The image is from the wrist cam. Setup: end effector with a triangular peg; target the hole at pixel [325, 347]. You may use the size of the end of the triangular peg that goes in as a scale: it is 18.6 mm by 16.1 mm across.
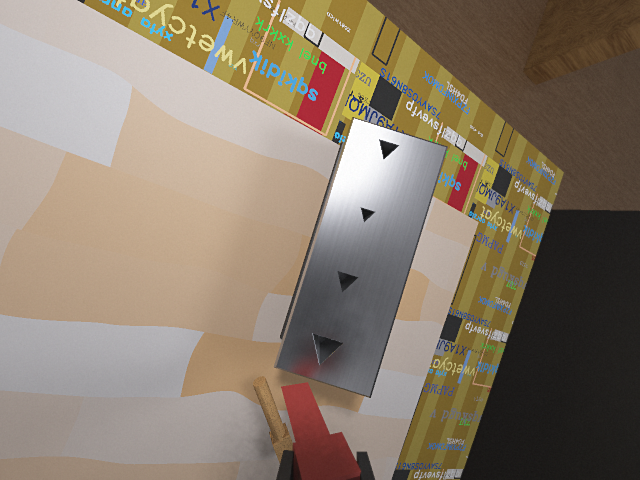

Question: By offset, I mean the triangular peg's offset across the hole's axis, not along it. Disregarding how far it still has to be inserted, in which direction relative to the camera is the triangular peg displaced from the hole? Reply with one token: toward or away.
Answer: away

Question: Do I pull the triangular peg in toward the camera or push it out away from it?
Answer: Pull it in toward the camera, 30.6 mm.

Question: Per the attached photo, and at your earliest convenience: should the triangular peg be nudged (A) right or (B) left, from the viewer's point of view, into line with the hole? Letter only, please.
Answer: A

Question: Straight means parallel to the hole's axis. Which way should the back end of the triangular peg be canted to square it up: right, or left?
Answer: It should be canted left.

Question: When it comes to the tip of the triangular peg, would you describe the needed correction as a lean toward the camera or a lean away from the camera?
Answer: Away

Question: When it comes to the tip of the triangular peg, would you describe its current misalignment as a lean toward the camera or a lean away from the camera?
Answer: Toward

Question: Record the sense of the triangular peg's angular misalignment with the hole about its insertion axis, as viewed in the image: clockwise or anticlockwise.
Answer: anticlockwise

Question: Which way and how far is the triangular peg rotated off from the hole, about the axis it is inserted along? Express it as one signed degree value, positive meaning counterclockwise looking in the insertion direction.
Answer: +16°

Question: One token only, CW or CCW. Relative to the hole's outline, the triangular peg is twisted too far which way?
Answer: CCW
